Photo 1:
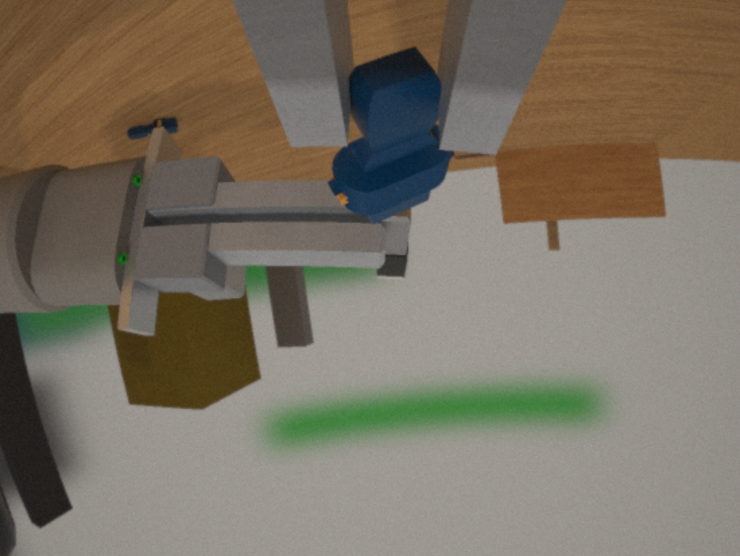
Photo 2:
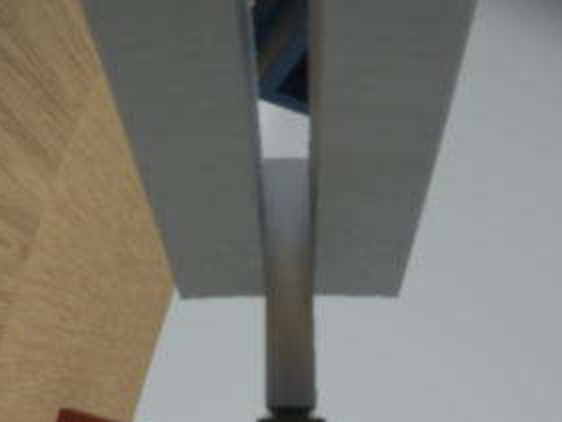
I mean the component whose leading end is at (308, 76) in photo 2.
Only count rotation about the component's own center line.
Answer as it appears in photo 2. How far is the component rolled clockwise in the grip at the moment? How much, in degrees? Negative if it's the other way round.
+29
